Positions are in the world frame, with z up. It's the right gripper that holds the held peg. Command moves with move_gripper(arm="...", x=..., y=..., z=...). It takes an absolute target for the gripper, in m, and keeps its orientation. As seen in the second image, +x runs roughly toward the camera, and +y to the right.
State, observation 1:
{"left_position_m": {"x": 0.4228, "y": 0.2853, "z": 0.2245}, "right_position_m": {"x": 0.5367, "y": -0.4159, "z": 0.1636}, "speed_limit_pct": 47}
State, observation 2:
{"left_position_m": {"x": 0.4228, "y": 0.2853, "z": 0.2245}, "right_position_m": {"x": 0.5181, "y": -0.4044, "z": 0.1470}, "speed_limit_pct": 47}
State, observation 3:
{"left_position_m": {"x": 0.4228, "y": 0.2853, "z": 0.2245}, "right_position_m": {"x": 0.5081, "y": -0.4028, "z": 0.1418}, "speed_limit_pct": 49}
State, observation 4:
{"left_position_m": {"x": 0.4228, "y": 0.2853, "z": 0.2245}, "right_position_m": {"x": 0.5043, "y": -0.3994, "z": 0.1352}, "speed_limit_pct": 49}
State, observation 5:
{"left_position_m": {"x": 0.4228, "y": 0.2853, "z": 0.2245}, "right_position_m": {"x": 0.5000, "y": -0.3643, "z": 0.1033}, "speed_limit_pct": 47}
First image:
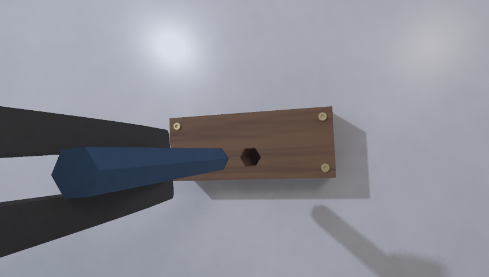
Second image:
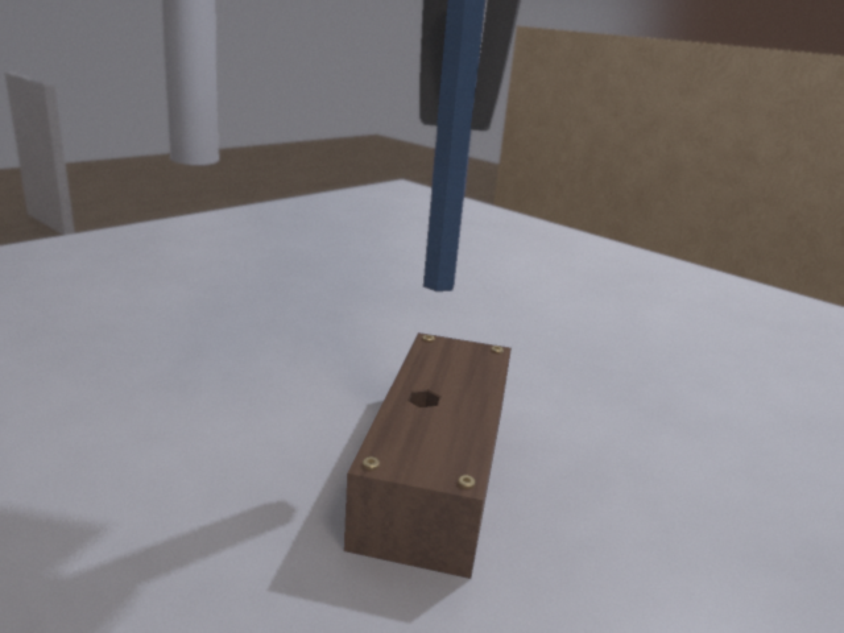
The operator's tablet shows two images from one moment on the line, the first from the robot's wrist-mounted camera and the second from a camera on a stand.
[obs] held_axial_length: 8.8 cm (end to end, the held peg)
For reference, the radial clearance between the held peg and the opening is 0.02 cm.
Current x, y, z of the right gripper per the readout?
{"x": 0.5000, "y": -0.3643, "z": 0.1033}
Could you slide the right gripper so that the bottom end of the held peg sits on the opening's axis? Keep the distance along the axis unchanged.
move_gripper(arm="right", x=0.5068, y=-0.3657, z=0.1033)
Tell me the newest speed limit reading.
47%
